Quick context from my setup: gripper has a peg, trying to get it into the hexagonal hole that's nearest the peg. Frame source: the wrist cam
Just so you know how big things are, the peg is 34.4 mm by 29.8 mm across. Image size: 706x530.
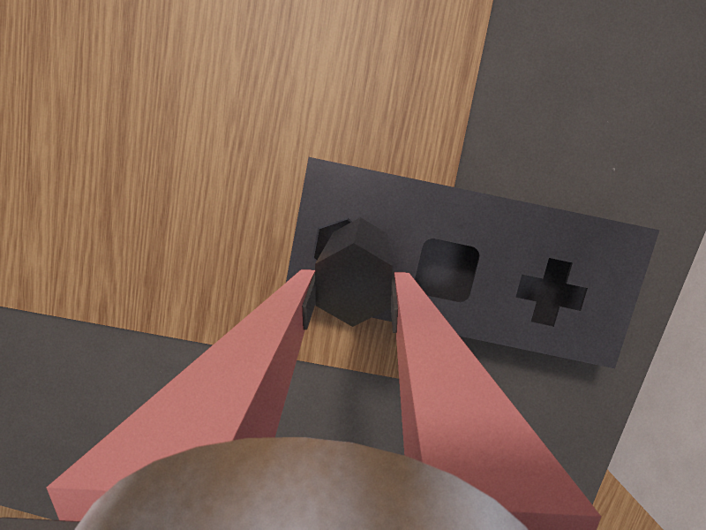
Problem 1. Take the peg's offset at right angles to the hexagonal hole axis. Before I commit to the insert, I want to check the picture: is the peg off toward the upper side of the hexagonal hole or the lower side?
It's off toward the upper side in the picture.
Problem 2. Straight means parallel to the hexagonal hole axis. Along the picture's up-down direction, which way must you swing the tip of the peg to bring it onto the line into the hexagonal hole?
Downward
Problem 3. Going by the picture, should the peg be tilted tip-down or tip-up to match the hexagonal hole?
tip-down
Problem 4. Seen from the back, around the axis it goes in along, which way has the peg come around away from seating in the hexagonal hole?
Counterclockwise
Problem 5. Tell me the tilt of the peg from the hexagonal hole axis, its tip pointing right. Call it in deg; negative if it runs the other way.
1
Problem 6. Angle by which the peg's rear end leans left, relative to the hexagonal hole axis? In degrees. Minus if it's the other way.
1
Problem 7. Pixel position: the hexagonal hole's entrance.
(341, 248)
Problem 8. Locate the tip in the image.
(359, 248)
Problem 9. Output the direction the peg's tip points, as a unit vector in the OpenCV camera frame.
[0.05, -0.27, 0.96]
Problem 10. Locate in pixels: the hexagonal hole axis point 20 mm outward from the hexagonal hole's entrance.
(338, 252)
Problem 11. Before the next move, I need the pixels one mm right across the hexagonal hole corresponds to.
1.7
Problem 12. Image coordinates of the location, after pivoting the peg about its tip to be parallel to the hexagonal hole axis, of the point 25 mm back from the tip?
(358, 252)
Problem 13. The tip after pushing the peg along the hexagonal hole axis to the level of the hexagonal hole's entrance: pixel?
(360, 246)
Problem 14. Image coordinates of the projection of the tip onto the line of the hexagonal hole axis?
(340, 250)
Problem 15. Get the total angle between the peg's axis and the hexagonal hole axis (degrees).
7
